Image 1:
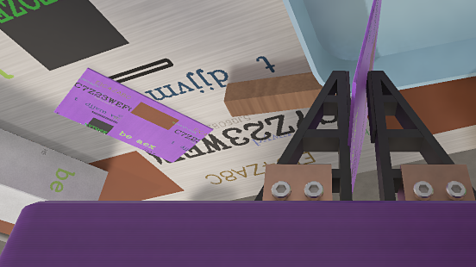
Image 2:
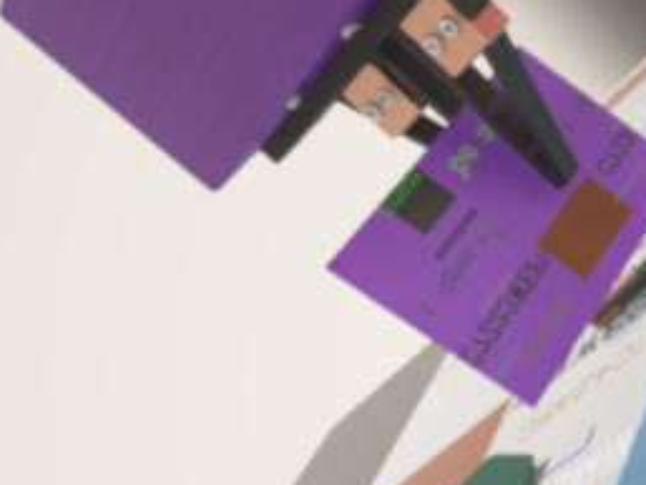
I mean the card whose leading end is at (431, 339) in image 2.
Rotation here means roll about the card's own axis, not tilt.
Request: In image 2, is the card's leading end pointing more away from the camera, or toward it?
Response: Toward
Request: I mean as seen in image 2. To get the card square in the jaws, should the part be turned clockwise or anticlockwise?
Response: Clockwise
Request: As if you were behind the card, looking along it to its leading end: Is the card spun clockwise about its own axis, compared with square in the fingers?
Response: Yes
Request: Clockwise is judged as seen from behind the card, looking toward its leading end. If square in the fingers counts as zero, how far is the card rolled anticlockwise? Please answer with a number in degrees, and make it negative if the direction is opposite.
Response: -13
